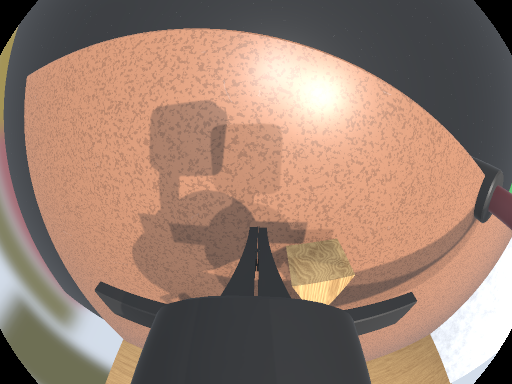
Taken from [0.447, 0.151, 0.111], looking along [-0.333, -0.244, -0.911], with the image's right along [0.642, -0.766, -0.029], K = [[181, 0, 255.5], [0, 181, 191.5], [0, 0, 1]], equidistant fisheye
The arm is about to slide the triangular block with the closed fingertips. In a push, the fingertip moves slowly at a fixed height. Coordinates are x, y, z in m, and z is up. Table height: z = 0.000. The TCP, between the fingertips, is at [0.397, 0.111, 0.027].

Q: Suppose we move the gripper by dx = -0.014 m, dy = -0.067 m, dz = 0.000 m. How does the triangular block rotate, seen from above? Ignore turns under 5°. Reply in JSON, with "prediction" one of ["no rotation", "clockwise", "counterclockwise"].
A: {"prediction": "counterclockwise"}

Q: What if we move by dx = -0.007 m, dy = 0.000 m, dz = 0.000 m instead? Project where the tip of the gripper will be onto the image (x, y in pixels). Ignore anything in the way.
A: [250, 239]
